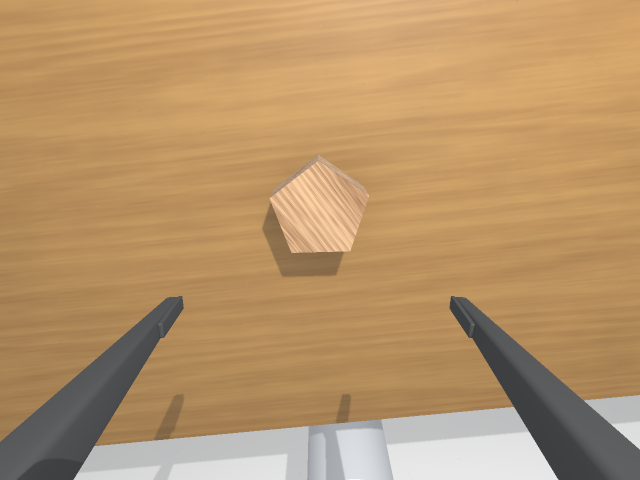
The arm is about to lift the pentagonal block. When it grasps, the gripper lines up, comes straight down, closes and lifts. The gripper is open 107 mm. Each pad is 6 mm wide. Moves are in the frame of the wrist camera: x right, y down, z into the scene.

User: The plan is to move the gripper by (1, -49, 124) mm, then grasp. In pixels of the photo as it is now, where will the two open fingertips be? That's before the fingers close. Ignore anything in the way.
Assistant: (245, 206) and (393, 206)

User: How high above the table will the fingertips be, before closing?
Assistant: 14 mm

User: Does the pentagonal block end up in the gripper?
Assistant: Yes
